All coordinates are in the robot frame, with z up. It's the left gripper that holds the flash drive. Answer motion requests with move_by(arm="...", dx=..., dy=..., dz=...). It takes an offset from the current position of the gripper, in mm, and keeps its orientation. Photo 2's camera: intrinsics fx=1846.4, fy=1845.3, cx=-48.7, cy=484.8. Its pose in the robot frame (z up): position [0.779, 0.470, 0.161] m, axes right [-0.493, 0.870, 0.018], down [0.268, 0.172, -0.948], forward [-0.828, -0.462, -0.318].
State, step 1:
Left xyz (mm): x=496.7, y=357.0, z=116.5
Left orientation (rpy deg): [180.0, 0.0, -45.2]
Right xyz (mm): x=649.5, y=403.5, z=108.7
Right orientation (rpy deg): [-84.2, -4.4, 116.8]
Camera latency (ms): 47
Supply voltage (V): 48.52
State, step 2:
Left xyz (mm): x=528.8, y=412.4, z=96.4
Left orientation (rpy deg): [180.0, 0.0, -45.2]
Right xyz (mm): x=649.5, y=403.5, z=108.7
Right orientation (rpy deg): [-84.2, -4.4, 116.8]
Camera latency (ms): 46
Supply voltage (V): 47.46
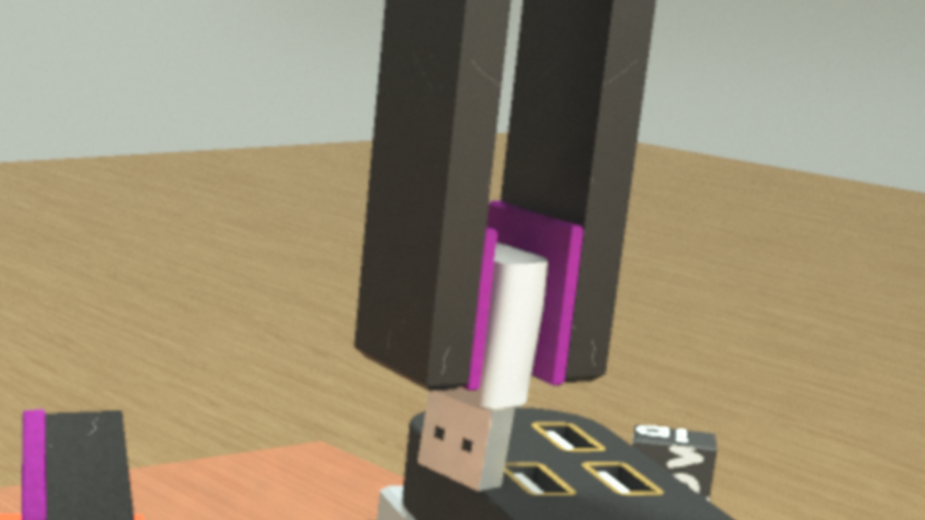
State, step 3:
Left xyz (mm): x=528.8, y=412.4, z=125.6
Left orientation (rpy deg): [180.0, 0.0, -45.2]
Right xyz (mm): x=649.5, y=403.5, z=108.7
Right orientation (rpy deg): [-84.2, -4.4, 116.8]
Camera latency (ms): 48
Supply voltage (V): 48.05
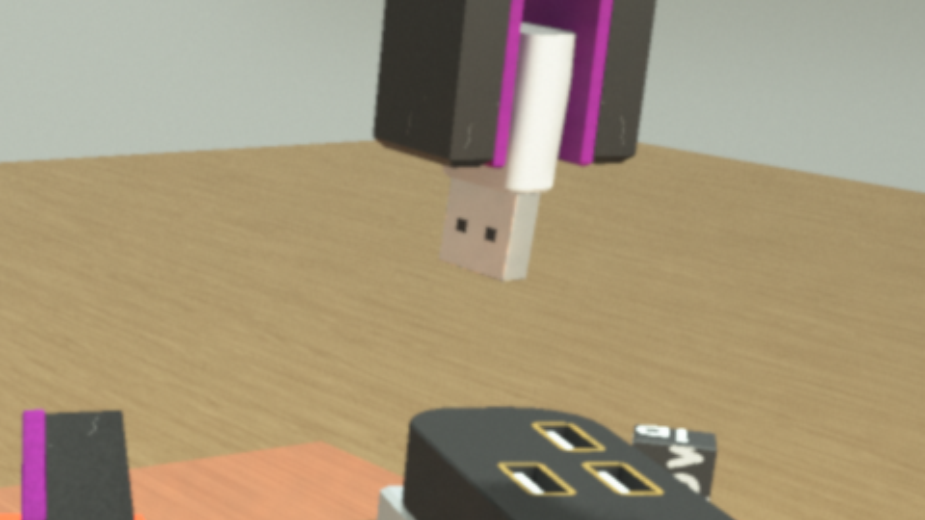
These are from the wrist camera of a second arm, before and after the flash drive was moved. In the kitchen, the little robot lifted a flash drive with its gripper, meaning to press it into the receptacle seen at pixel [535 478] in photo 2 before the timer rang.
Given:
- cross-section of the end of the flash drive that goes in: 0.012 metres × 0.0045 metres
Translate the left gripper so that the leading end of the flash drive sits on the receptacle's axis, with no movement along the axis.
move_by(arm="left", dx=-6.0, dy=9.4, dz=0.0)
